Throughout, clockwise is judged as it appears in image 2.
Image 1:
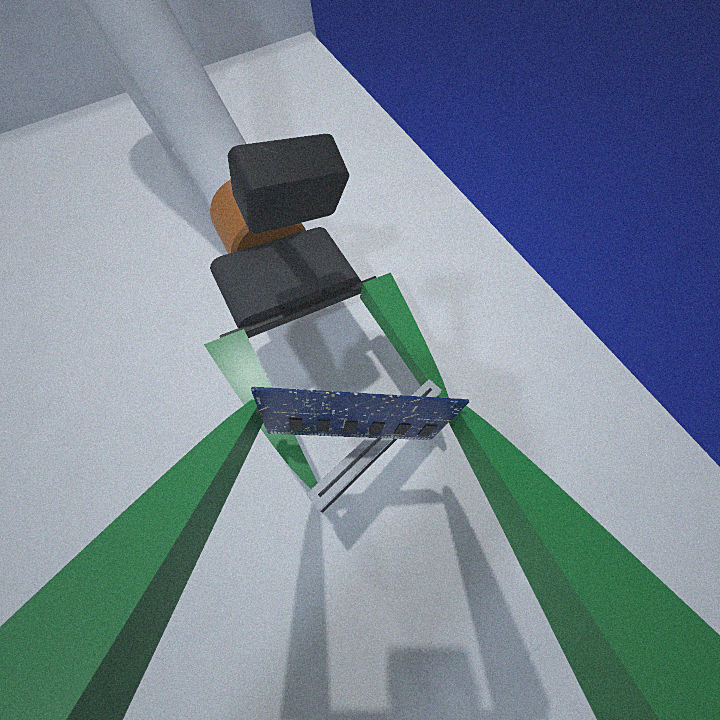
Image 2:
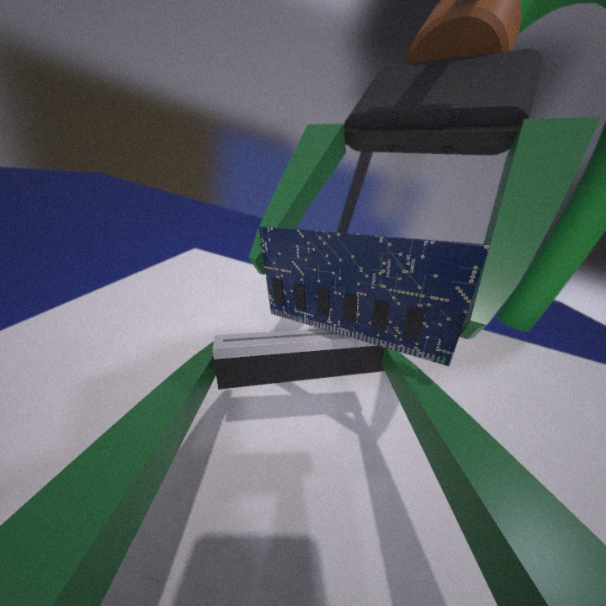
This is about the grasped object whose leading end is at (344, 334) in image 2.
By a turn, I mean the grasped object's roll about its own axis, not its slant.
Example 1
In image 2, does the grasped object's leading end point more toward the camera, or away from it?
away
